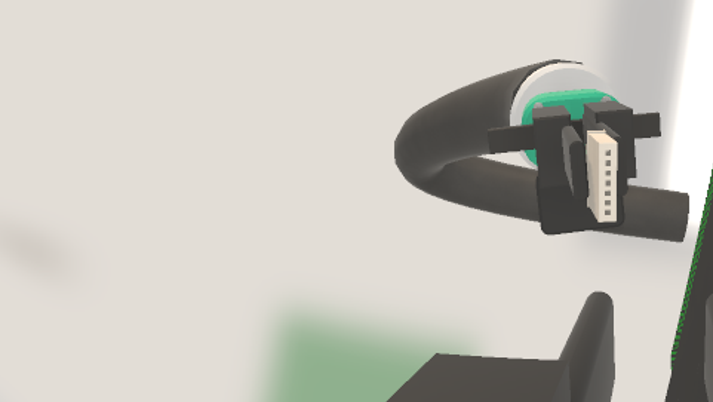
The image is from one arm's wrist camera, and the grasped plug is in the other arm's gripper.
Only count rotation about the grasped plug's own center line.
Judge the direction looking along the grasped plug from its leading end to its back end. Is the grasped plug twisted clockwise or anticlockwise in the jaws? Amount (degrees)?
5° clockwise

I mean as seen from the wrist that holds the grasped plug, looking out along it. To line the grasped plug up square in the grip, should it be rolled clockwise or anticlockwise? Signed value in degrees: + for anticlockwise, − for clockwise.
-5
